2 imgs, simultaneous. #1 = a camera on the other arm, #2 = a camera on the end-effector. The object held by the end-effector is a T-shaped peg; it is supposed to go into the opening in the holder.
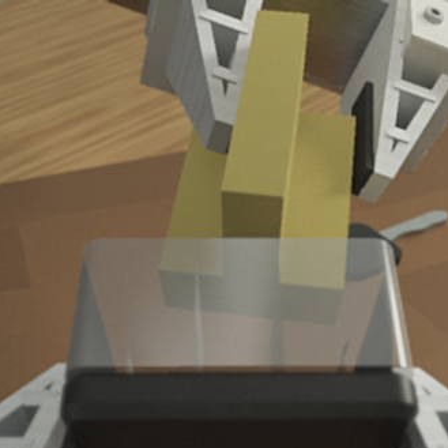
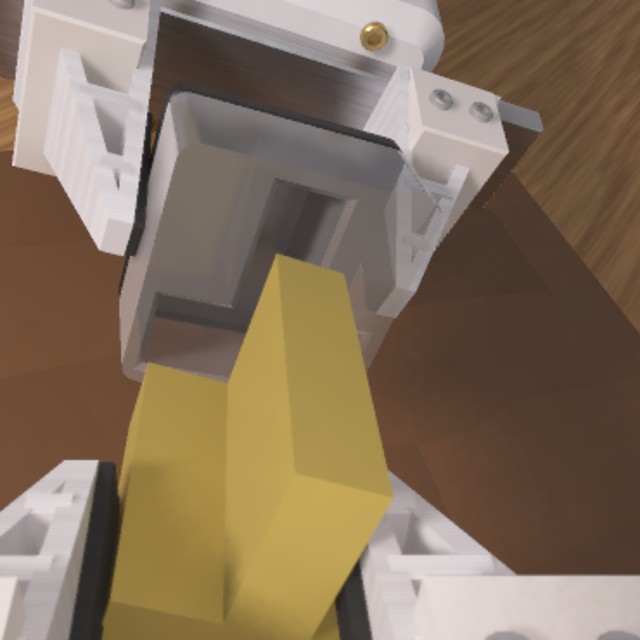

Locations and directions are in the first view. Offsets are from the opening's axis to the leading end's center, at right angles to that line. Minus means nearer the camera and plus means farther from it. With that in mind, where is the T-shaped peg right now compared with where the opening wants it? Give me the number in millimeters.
+2.5 mm
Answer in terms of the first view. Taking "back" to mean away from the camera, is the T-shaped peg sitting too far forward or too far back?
too far back
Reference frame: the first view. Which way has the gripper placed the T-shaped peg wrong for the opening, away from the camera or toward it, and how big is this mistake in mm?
Away from the camera, 2.5 mm.
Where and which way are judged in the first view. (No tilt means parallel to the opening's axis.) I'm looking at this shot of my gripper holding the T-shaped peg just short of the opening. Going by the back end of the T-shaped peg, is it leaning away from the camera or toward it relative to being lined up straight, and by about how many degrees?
Toward the camera, 2°
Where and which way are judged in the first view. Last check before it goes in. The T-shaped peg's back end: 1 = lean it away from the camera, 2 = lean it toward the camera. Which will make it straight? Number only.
1
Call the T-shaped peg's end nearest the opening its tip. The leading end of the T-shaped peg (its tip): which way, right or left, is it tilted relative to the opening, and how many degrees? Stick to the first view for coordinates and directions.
Left, 8°
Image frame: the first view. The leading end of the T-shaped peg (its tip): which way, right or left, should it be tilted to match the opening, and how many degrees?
Right, 8°
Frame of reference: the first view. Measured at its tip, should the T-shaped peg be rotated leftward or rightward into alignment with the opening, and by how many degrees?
Rightward, 8°
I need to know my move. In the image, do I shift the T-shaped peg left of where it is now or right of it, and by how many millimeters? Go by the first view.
Left of it, 2.5 mm
